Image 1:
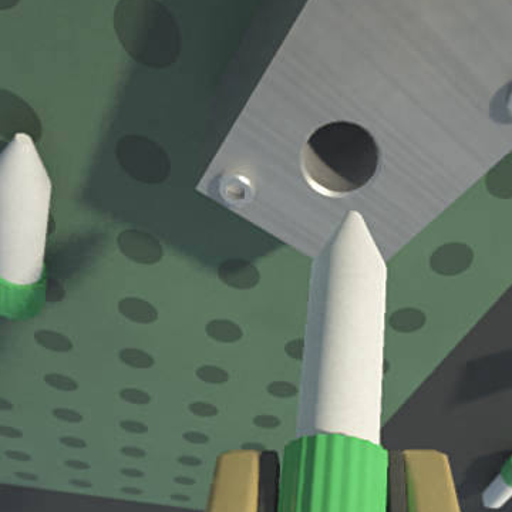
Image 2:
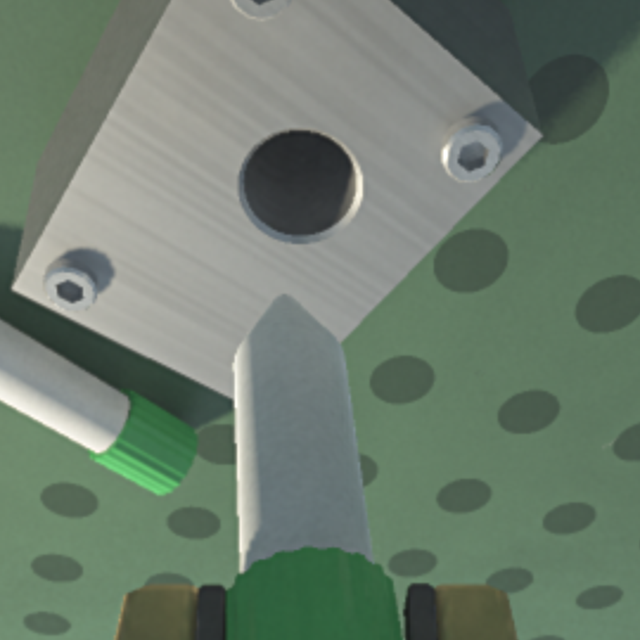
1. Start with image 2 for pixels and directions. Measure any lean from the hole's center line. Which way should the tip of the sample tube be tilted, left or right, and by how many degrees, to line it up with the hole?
Right, 2 degrees
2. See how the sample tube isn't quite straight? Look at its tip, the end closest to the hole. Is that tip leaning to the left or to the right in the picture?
Left
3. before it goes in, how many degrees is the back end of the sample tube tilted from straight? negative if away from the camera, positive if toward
+5°
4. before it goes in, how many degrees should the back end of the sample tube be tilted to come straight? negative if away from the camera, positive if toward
-5°
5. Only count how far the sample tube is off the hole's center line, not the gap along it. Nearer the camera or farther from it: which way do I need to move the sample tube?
Nearer the camera.
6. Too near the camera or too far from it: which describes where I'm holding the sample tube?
Too far from it.
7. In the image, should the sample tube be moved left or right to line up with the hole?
Right
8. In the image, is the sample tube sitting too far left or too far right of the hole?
Left
